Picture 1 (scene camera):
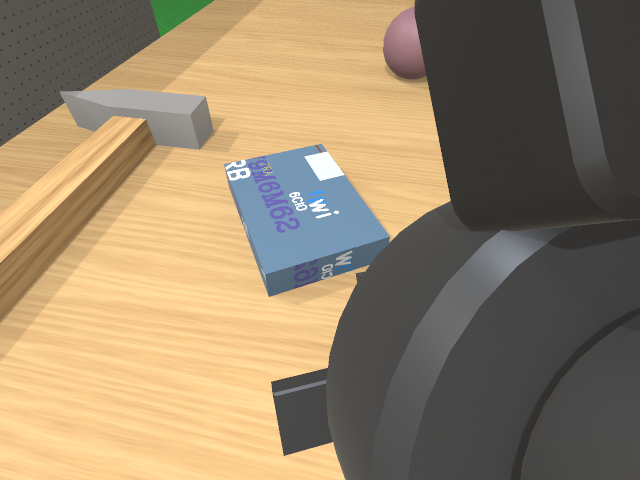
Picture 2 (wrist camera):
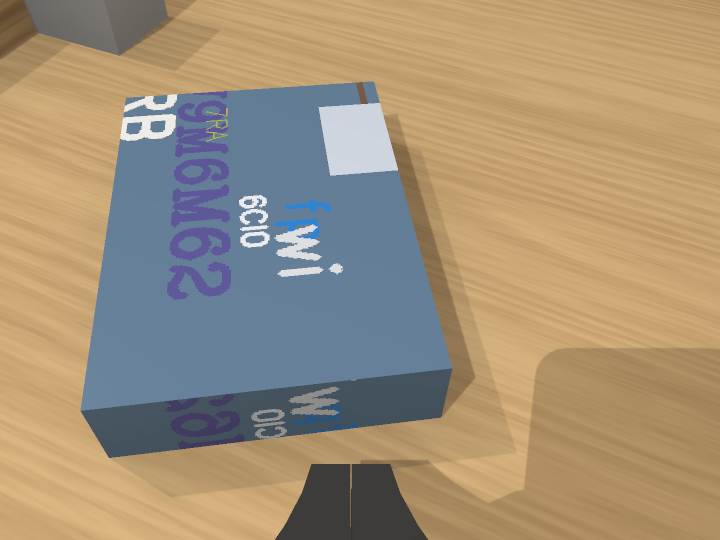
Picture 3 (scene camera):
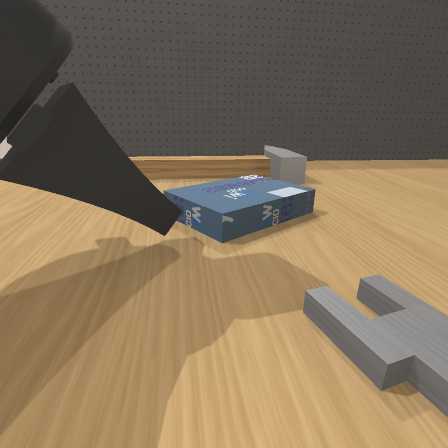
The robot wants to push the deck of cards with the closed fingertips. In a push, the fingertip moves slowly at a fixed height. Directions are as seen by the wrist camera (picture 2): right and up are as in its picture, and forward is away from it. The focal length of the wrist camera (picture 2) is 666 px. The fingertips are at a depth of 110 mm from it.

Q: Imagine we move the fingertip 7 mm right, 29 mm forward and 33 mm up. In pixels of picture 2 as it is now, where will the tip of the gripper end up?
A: (387, 303)

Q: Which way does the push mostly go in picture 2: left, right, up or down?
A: up

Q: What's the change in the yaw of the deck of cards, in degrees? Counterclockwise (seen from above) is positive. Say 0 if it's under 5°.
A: 16
